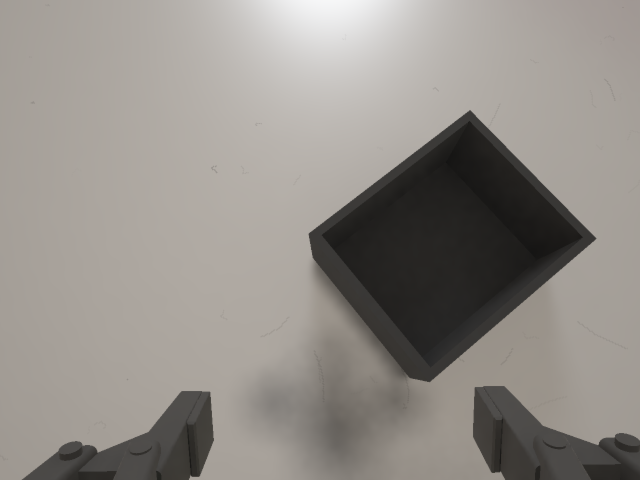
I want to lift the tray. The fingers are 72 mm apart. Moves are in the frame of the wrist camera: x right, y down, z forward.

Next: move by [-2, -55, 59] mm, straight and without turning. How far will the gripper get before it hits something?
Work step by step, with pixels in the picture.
Path of the gripper's tip: [342, 413] to [331, 223]
Height above the table: 107 mm to 64 mm
Nothing is in the way.
Answer: All the way

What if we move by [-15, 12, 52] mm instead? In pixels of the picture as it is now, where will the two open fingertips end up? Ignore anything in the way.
[203, 396] and [389, 392]
